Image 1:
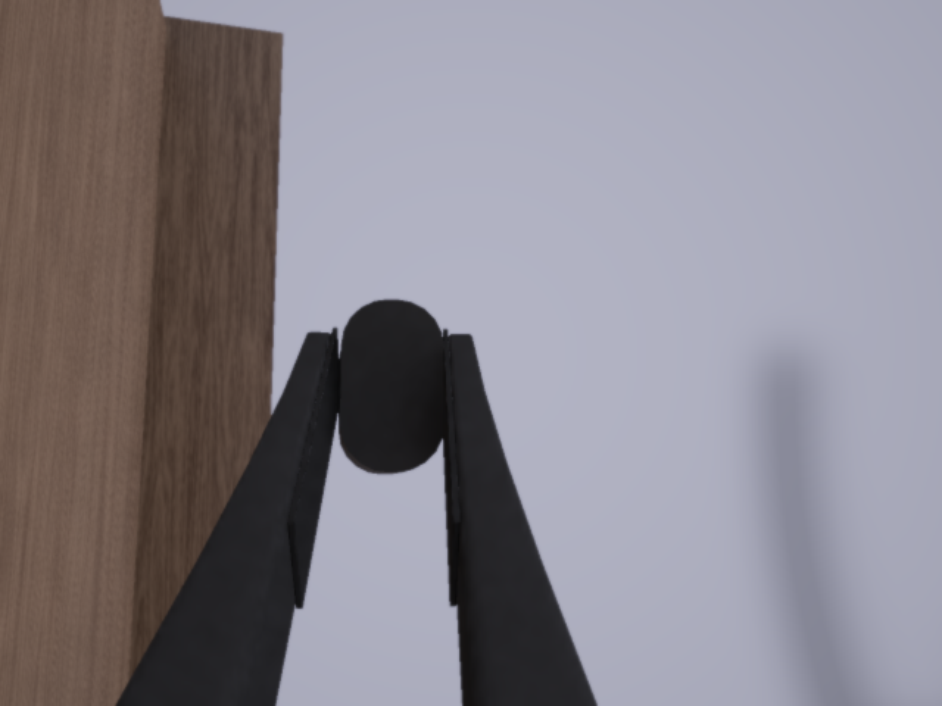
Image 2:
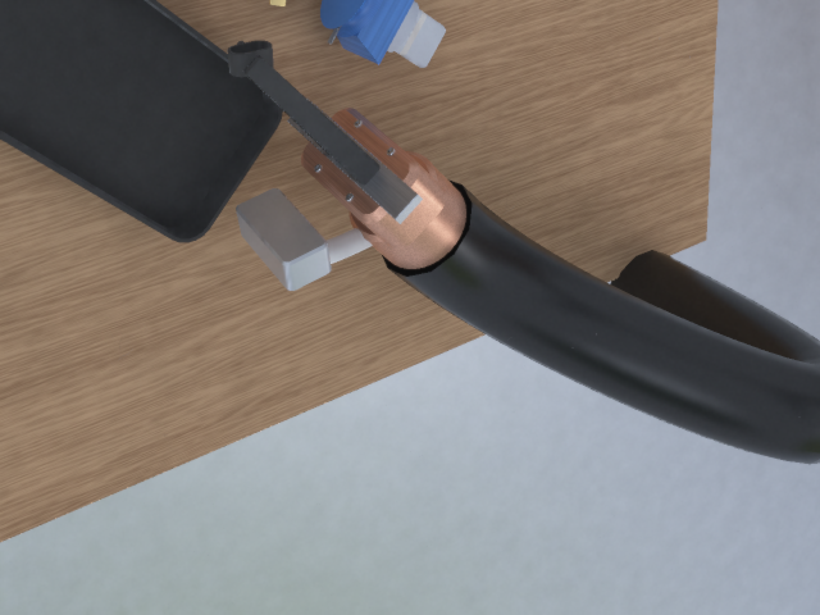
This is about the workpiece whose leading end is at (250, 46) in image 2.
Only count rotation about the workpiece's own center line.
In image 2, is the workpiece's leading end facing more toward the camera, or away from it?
Toward
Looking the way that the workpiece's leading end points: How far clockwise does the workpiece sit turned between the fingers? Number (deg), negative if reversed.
-1
